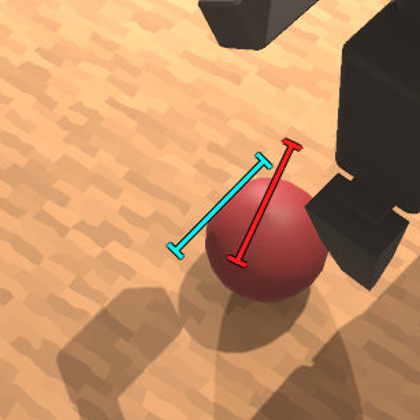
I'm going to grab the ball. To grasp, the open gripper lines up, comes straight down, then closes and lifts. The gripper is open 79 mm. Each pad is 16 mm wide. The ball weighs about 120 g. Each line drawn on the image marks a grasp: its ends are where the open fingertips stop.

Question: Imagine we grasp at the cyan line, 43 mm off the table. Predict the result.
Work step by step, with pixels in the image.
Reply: Open fingertips: (175, 250) and (263, 160)
Way in: clear.
The fingers overlap it by 17 mm from their tips.
They meet a corner or a slope.
That's too steep for friction to hold.
Answer: It slips out as the fingers close.
